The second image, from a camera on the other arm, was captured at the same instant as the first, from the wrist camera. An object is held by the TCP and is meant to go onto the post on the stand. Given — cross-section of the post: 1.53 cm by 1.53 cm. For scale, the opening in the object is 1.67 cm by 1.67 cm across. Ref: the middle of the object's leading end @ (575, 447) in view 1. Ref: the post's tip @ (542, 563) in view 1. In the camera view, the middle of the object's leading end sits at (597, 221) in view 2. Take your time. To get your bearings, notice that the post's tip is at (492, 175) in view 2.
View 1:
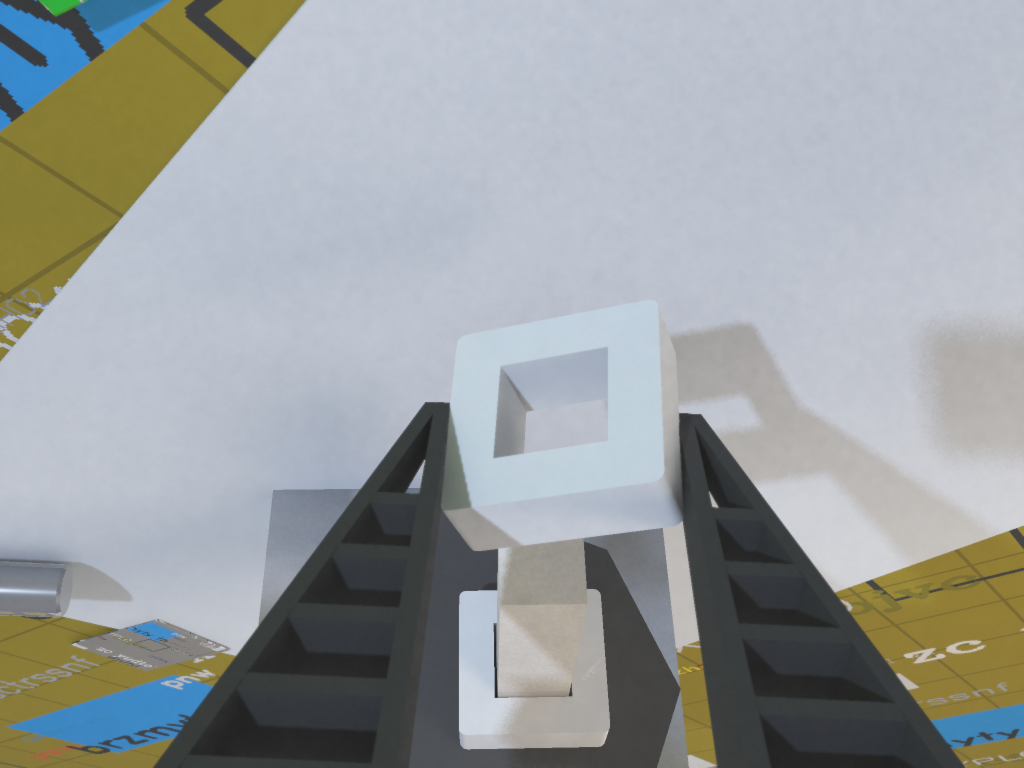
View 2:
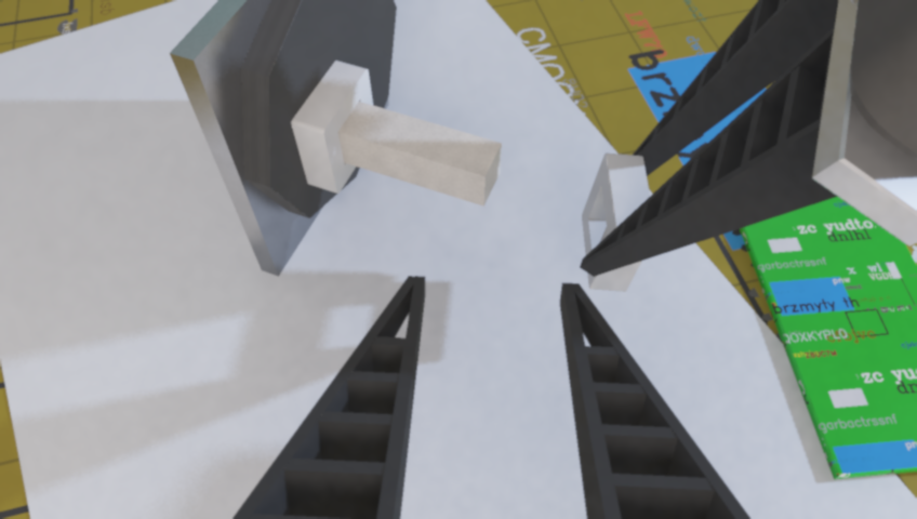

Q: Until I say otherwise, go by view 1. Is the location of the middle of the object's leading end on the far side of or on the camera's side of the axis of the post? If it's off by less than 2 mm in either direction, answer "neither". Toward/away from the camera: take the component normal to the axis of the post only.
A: far side

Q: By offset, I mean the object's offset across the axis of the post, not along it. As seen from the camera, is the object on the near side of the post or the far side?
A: far

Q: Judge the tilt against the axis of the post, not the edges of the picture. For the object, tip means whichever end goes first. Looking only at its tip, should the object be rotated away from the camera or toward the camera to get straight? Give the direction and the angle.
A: Away from the camera, 3°

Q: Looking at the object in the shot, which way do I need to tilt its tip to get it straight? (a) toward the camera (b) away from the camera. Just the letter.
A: b

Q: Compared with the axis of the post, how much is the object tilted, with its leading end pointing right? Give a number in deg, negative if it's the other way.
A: +21

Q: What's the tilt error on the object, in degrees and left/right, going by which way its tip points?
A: 21° right

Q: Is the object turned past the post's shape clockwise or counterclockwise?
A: clockwise

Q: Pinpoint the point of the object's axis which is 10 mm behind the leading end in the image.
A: (555, 409)

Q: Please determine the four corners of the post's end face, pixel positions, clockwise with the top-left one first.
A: (498, 525), (582, 524), (587, 604), (500, 605)

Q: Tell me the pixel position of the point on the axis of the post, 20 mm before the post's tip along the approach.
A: (547, 514)

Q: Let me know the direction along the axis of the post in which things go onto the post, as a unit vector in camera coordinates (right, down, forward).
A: [-0.02, 0.55, 0.84]

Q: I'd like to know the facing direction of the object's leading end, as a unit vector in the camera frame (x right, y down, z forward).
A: [0.34, 0.60, 0.73]

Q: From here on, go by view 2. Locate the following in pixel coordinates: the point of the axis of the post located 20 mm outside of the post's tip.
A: (550, 192)

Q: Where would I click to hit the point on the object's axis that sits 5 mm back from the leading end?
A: (612, 223)

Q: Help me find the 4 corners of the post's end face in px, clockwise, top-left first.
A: (501, 143), (499, 173), (483, 206), (485, 176)

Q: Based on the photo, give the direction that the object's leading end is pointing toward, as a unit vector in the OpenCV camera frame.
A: [-0.99, -0.08, -0.07]

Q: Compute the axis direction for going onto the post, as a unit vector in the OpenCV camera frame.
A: [-0.93, -0.31, 0.21]

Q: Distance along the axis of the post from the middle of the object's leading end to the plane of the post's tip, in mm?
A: 37.1 mm

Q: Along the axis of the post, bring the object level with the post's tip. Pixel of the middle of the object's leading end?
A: (488, 188)

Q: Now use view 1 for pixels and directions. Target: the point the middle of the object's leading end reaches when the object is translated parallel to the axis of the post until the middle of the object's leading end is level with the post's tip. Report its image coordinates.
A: (561, 548)

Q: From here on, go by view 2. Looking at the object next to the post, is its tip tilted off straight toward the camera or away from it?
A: Its tip is tilted off toward the camera.

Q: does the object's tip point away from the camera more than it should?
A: no
